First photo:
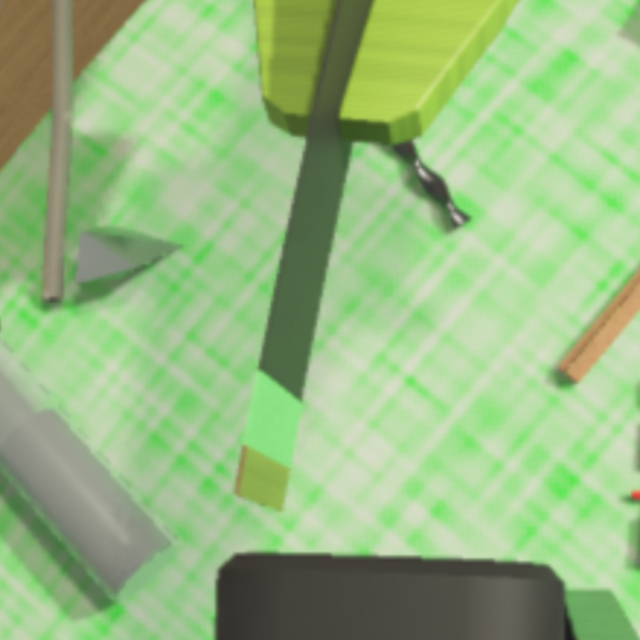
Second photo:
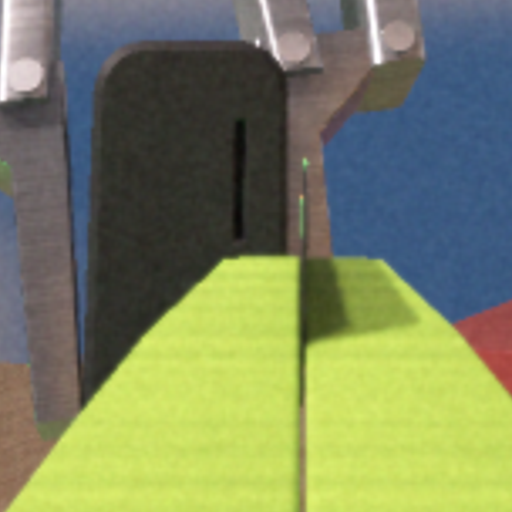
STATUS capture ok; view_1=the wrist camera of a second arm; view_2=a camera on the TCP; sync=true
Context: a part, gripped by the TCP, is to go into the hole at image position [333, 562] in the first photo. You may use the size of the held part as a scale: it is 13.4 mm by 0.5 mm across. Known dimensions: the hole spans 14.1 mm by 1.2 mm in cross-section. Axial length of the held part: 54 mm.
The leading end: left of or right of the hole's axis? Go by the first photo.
left

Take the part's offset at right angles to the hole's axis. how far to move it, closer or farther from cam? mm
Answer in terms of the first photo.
closer, 5.1 mm

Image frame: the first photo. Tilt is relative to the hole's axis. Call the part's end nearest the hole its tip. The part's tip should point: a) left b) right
b

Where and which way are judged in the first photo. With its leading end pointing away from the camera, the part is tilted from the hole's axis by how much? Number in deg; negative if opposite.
1.3
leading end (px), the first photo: (259, 504)
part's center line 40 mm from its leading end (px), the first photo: (346, 73)
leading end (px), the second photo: (303, 214)
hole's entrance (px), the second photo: (240, 180)
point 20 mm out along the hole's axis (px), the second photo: (255, 198)
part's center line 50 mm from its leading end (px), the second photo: (304, 299)
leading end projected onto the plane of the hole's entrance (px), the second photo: (298, 209)
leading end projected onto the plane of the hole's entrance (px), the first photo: (256, 562)
